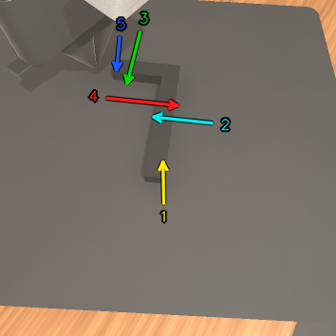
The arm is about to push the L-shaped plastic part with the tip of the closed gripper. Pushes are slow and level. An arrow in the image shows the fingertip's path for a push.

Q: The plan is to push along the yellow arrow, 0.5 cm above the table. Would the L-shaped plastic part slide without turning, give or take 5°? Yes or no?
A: Yes
